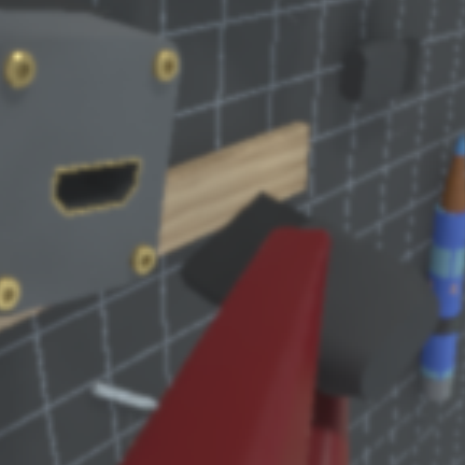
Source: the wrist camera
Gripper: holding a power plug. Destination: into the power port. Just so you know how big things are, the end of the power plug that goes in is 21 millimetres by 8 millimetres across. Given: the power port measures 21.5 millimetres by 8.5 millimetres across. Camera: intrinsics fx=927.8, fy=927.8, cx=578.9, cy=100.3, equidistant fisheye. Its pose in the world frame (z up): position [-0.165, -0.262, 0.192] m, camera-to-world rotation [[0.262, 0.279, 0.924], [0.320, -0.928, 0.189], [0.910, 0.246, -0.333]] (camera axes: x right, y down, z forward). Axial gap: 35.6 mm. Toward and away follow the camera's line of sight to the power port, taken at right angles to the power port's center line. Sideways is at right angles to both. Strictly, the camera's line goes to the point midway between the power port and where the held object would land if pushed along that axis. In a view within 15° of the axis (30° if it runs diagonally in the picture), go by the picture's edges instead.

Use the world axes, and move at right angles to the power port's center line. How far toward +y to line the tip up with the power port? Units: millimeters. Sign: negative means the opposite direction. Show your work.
Move toward the bottom of the picture ≈ 0.7 mm, along [-0.11, -0.99, 0.00]
Move away from the viewer ≈ 0.9 mm, along [0.99, -0.11, 0.00]
y: 0.7 × -0.99 + 0.9 × -0.11 = -0.8 mm
Answer: -0.8
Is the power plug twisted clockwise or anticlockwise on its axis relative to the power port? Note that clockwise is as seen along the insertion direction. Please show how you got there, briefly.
Across its tip, its midline runs from x=183, y=283 to x=266, y=205
Matched to the power port, that would run from x=180, y=252 to x=266, y=234
So it's rolled about 35° anticlockwise
Answer: anticlockwise
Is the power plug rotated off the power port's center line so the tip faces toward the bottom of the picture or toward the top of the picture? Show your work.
Tip at x=225, y=243
30 mm back along its center line: x=357, y=321
If it were straight, that would be at x=366, y=304
The difference has a component of 19.2 px toward the bottom of the picture
At about 6.35 px/mm, that's 19.2 / 6.35 = 3.0 mm
Its tail end leans asin(3.0 / 30) = 6° that way, so its tip points toward the top of the picture
Answer: up
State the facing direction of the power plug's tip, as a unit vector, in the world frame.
[0.03, 0.10, -0.99]
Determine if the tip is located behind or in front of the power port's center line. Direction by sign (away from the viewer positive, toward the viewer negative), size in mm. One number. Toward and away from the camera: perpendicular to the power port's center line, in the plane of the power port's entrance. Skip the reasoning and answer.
-0.9
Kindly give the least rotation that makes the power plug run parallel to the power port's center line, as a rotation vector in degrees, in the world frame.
[-6, 2, 0]
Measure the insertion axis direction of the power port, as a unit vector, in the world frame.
[0.00, 0.00, -1.00]
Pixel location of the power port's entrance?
x=97, y=186
